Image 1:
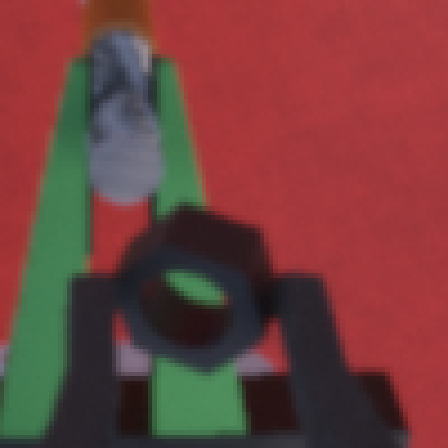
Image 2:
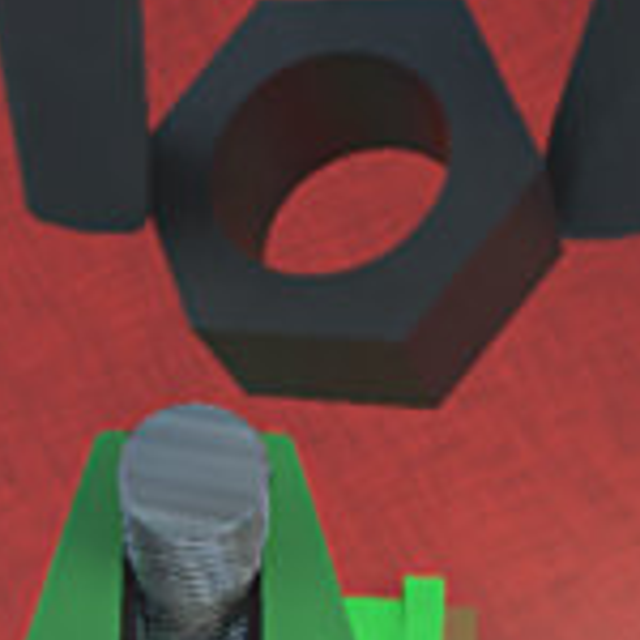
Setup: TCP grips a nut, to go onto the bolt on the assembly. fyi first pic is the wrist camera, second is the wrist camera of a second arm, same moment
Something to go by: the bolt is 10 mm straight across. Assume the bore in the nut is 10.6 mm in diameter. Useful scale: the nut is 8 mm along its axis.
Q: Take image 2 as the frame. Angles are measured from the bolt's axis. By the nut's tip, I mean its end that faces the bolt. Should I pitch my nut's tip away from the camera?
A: No.
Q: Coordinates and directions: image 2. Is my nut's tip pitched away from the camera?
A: Yes.
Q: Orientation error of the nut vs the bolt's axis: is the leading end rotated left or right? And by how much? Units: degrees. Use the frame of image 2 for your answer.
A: 18 deg right
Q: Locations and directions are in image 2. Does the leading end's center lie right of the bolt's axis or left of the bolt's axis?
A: Right
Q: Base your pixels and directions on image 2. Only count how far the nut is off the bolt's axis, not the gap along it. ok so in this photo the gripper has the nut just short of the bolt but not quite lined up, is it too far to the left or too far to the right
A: too far to the right
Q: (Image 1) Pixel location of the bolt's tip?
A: [126, 172]
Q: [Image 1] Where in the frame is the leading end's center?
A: [206, 265]
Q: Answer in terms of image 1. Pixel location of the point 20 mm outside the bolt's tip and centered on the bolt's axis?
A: [130, 250]
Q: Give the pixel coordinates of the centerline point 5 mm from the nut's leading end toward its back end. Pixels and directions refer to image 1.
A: [194, 292]
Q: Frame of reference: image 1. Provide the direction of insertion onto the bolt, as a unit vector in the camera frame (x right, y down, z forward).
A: [0.00, -0.48, 0.87]
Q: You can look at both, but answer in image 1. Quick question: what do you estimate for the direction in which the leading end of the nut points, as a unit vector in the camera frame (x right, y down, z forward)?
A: [0.33, -0.57, 0.75]
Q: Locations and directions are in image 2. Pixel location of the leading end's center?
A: [370, 249]
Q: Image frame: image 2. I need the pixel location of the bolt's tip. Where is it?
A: [194, 466]
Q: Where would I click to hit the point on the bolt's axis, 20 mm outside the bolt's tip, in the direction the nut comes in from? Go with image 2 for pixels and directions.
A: [192, 287]
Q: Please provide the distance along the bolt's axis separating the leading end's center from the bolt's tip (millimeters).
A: 23.5
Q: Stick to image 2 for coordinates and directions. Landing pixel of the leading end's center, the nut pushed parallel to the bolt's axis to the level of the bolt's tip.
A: [329, 469]
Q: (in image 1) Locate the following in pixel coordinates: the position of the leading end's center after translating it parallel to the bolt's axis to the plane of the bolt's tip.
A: [192, 172]
